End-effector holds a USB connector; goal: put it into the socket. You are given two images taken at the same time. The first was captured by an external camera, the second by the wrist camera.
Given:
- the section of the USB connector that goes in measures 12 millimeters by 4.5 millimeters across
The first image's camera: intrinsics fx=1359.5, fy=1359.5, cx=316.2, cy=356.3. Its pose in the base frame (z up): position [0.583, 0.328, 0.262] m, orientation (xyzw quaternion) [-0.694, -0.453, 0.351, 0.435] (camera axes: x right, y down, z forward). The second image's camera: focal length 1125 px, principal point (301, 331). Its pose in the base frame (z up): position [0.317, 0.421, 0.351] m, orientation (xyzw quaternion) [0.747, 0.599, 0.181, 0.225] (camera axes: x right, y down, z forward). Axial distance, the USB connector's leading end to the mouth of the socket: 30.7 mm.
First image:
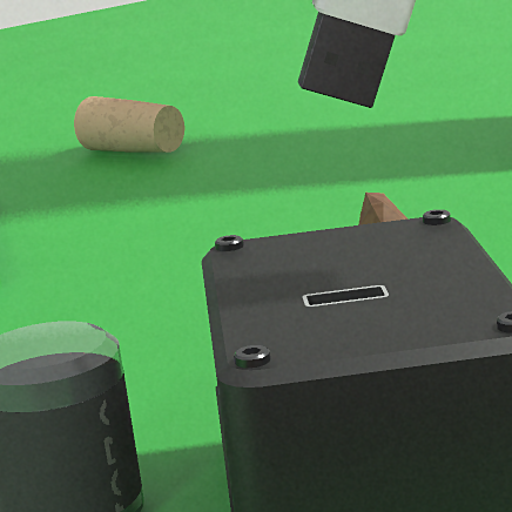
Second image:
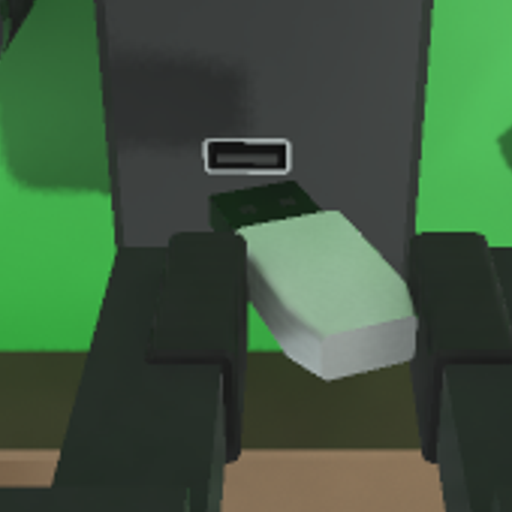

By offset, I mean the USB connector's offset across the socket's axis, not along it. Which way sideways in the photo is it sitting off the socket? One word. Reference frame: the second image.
right
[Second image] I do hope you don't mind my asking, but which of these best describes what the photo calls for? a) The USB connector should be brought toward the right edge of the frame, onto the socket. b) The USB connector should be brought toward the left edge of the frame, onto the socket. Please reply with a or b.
b
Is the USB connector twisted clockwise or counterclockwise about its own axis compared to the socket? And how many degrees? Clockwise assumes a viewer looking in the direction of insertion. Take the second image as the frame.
Counterclockwise, 1°
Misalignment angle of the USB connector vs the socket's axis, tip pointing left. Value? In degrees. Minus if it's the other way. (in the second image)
22
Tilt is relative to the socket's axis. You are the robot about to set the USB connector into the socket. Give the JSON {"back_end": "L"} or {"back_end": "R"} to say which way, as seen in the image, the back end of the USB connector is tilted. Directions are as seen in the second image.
{"back_end": "R"}
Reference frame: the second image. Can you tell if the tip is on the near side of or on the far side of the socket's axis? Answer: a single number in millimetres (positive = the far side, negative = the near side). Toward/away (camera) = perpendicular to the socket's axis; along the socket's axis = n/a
-8
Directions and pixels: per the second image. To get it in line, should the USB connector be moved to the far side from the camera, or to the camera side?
To the far side from the camera, 8 mm.
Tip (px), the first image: (334, 96)
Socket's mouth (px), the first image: (345, 296)
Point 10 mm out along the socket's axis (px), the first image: (340, 236)
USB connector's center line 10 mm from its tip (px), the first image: (353, 34)
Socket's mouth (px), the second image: (247, 156)
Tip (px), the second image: (252, 202)
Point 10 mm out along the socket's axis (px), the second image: (244, 184)
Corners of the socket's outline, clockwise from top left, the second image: (207, 141), (286, 142), (286, 170), (208, 169)
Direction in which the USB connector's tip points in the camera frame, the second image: [-0.38, -0.52, 0.77]
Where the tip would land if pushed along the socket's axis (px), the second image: (259, 110)
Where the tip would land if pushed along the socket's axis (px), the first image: (350, 279)
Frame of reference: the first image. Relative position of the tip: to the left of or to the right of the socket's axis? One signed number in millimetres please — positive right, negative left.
1
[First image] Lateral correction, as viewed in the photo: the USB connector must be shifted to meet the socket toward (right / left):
Left
